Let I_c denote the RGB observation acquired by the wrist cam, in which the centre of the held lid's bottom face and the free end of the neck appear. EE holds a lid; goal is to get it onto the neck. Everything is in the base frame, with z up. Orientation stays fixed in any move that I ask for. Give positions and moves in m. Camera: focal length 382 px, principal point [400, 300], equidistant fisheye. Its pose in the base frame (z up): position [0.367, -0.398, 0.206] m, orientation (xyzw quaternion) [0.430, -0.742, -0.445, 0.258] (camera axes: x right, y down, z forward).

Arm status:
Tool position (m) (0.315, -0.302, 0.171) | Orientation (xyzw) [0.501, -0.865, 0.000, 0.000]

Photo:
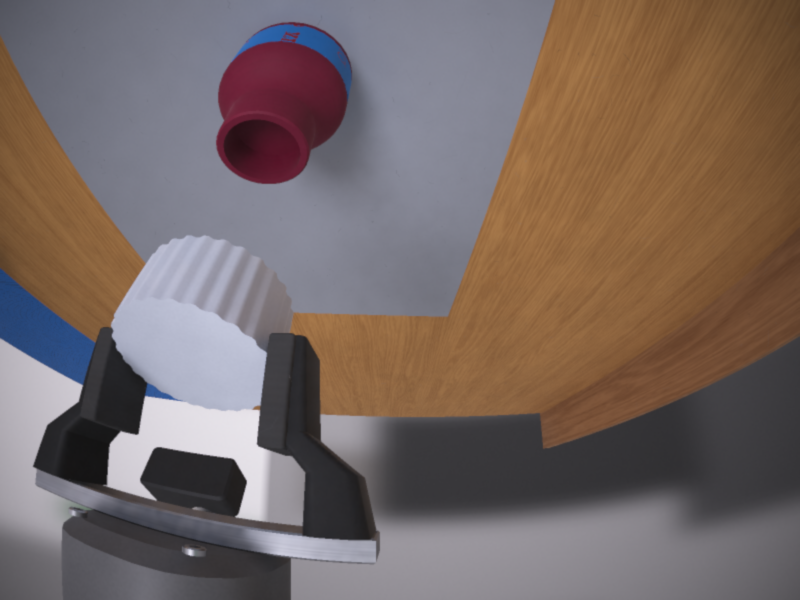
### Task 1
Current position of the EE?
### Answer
(0.315, -0.302, 0.171)
